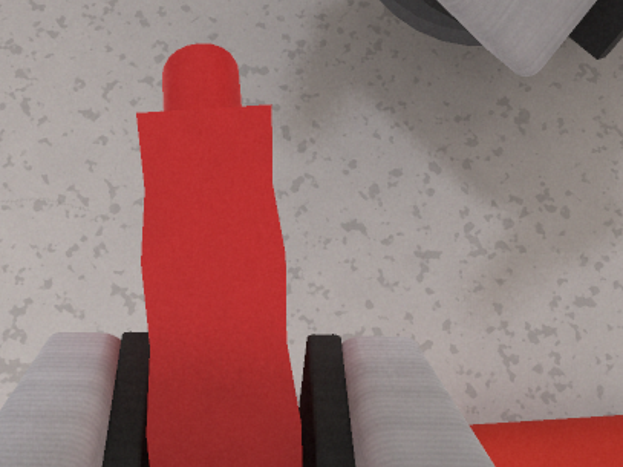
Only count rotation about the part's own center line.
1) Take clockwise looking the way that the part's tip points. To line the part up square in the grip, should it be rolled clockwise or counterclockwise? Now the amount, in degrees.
0 degrees
